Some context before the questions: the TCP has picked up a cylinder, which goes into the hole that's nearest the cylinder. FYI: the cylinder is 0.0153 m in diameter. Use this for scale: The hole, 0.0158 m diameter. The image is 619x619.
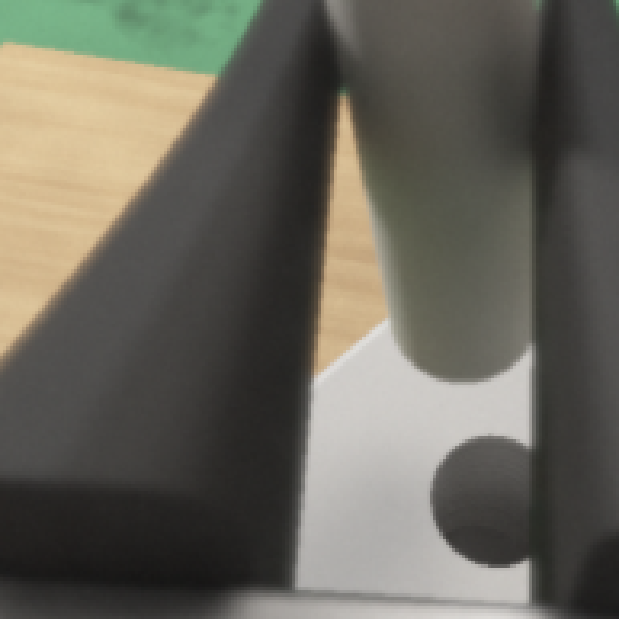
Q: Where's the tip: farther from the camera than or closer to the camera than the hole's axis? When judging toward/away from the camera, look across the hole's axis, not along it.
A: farther

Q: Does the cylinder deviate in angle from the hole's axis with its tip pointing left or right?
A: right
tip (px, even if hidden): [464, 316]
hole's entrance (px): [494, 499]
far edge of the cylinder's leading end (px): [474, 257]
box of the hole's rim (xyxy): [430, 435, 559, 567]
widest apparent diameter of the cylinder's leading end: 133 px
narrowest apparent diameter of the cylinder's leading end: 122 px
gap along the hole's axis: 35.8 mm
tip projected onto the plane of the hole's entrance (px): [447, 454]
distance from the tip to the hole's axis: 7.8 mm
